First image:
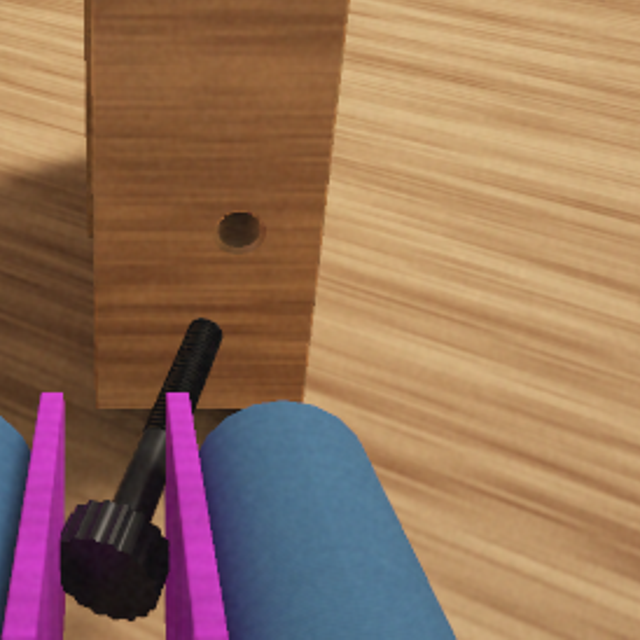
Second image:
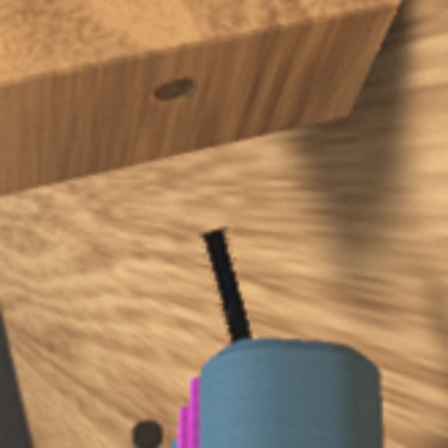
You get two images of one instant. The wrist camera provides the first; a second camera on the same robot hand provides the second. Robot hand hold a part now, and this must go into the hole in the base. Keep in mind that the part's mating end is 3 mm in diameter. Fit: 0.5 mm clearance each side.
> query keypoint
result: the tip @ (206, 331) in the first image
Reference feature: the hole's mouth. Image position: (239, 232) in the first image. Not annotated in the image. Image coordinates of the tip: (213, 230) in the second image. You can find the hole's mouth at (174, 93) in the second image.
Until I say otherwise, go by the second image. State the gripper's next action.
Tilt the part's back end 6° right and 19° towards the camera, pivoting on its tip. Move the part 1 mm right and 4 mm towards the camera. Then push it straight in.
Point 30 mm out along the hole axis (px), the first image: (288, 501)
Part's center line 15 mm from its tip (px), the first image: (148, 471)
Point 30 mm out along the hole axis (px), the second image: (280, 372)
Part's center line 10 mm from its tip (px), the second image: (239, 330)
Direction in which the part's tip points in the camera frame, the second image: [-0.26, -0.96, 0.04]
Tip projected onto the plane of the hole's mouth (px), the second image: (169, 115)
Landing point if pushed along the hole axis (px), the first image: (194, 233)
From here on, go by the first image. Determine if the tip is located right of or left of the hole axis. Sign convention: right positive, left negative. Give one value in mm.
-4
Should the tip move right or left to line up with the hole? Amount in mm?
4 mm right
